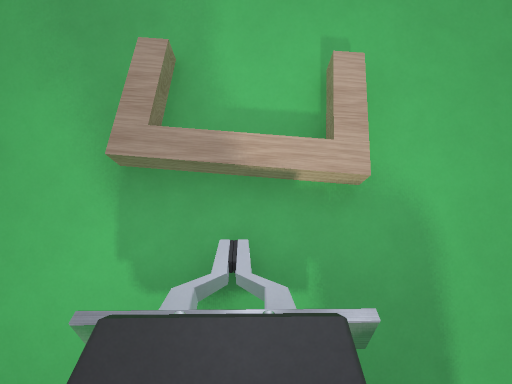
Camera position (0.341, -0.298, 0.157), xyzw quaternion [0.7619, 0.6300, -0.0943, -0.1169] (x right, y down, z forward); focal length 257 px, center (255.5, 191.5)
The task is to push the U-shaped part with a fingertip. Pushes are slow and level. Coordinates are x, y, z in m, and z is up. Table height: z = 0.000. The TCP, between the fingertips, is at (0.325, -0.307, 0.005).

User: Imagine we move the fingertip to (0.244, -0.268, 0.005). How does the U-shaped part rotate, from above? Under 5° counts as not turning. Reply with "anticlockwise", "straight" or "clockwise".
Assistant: anticlockwise
